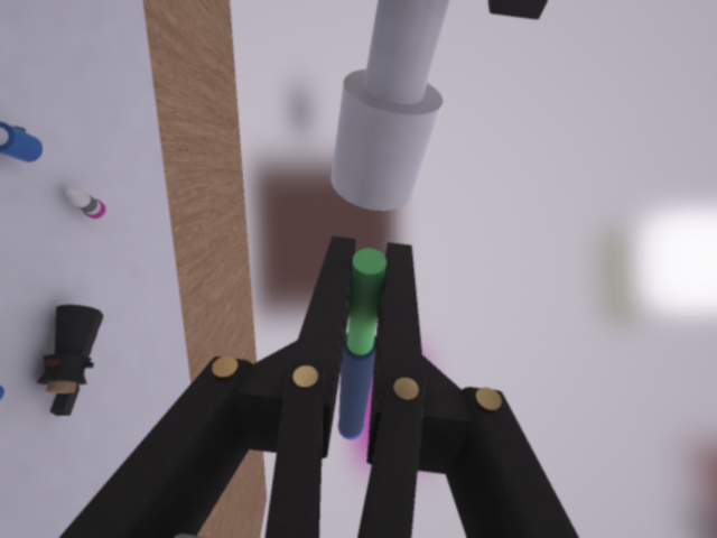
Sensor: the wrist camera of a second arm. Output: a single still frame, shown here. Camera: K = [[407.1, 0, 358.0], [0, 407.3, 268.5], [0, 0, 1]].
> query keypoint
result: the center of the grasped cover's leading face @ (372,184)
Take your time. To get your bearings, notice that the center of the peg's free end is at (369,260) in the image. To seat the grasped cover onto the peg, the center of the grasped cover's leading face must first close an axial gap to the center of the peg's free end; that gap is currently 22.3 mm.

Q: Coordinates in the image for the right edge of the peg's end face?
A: (386,262)
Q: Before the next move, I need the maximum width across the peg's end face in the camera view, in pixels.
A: 34 px
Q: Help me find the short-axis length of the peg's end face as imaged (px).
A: 25 px
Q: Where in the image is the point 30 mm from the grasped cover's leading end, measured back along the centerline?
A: (406,31)
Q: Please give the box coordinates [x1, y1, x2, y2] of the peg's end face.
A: [352, 248, 386, 274]
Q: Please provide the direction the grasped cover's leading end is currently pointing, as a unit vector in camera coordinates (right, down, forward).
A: [-0.16, 0.68, 0.72]
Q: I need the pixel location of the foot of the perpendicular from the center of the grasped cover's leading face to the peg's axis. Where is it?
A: (377,192)
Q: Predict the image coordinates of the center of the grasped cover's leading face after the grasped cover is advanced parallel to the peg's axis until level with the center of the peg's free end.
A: (365,253)
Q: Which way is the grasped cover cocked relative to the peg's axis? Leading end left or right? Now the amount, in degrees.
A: Left, 6 deg
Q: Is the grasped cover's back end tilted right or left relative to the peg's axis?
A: Right
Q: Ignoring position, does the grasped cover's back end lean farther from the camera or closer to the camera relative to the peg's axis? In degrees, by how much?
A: Farther, 5 deg
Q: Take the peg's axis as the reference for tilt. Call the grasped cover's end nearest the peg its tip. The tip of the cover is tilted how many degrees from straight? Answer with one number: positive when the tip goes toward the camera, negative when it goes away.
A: +5°
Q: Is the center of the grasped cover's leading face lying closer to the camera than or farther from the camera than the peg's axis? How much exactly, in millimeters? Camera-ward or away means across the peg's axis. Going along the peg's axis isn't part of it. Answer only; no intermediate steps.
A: Farther, 2.5 mm
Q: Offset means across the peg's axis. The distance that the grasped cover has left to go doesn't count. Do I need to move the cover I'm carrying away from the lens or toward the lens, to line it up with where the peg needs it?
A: I need to move it toward the lens.
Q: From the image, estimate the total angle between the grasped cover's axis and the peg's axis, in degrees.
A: 7 deg
